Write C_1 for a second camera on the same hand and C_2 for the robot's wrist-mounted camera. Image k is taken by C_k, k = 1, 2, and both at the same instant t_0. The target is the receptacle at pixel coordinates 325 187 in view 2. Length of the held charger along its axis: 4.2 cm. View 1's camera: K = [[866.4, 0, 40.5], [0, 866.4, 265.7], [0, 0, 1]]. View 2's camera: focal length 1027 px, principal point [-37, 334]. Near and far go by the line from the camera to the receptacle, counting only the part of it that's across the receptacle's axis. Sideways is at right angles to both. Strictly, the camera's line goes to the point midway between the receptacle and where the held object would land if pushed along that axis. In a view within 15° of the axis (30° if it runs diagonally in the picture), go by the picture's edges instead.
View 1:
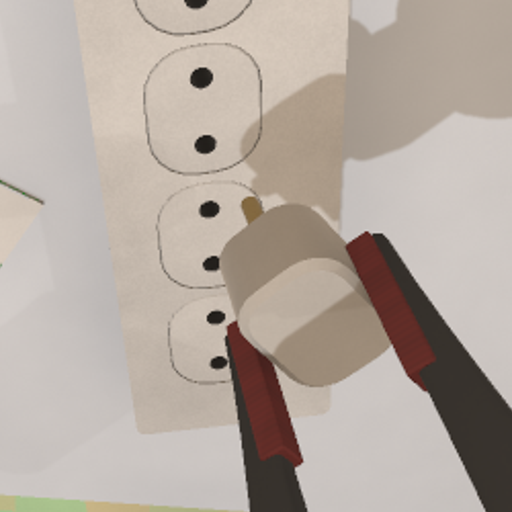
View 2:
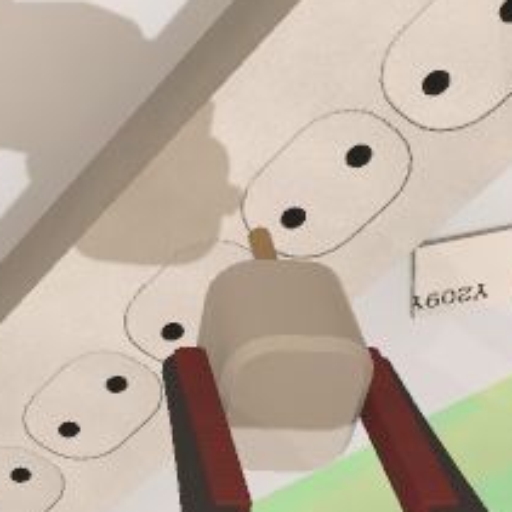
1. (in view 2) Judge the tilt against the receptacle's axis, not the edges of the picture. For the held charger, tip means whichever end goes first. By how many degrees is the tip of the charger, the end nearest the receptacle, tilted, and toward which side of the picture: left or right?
4° to the right
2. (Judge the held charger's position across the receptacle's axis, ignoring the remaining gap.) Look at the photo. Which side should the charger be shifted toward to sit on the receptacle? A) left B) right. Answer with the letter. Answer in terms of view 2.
B
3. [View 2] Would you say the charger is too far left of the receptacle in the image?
Yes
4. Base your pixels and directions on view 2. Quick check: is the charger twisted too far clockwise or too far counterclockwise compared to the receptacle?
counterclockwise
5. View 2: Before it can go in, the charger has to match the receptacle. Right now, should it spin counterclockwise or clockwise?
clockwise
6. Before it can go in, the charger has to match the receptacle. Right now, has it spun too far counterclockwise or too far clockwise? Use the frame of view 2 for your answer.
counterclockwise
